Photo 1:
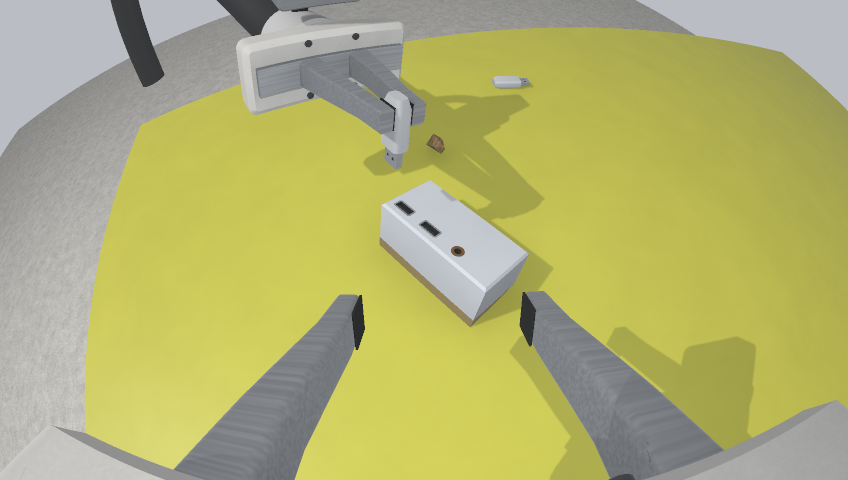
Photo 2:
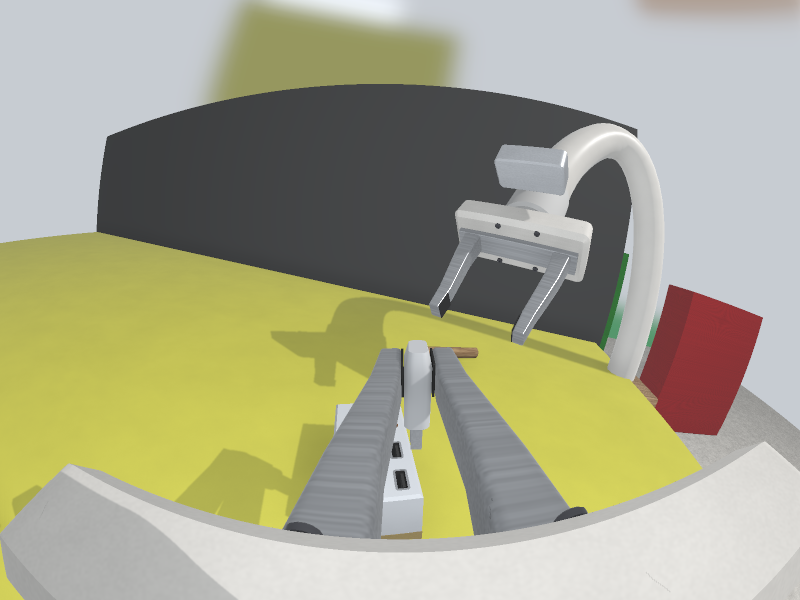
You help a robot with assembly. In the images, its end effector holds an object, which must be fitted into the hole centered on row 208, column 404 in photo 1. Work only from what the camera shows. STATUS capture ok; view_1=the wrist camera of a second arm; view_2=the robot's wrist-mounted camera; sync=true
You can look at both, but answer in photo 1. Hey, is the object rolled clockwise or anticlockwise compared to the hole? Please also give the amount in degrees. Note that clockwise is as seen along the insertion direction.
Clockwise, 8°
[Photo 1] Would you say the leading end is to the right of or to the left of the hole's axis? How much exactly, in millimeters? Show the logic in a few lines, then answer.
Leading end at (393, 163), hole at (404, 208)
Gap along the axis ≈ 32.0 mm
Pushed straight in, it lands at (390, 204)
Its miss has a component of 14.9 px to the left
Scale that way ≈ 1.59 px/mm
Offset = 14.9 / 1.59 = 9.4 mm
So: Left, 9.4 mm
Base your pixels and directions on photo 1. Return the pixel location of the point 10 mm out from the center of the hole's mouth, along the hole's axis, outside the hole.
(406, 195)
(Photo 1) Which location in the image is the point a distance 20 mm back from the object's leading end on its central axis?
(395, 133)
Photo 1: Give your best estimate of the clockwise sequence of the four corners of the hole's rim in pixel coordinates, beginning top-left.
(395, 204), (401, 201), (414, 211), (408, 215)
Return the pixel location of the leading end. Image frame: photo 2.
(415, 440)
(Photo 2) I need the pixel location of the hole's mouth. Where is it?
(401, 479)
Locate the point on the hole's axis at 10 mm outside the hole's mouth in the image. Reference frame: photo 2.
(400, 465)
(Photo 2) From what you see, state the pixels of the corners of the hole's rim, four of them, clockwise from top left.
(394, 471), (404, 470), (408, 487), (397, 488)
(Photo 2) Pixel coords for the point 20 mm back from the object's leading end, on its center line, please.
(416, 401)
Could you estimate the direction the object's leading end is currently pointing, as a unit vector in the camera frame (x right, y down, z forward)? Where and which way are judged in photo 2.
[0.00, 0.97, 0.25]
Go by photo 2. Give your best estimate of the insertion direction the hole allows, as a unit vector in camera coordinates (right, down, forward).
[0.02, 0.97, 0.26]
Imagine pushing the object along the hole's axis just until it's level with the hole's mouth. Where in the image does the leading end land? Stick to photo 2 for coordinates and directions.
(414, 489)
